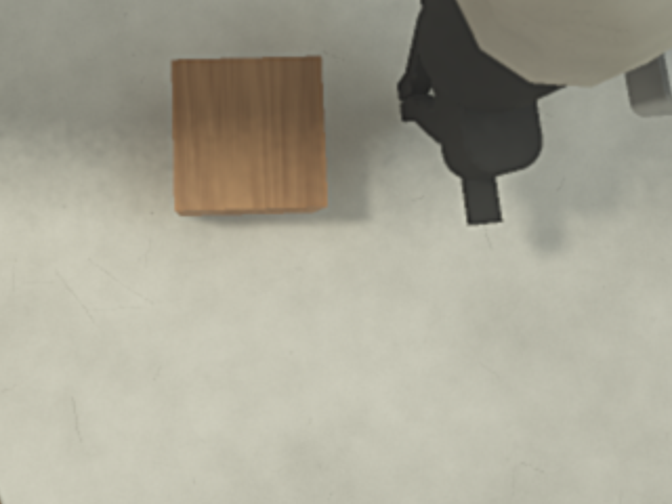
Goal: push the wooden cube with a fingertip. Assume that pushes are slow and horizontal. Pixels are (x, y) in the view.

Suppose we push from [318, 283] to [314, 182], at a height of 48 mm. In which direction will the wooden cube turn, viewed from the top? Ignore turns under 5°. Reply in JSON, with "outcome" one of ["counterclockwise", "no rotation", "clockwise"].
{"outcome": "counterclockwise"}
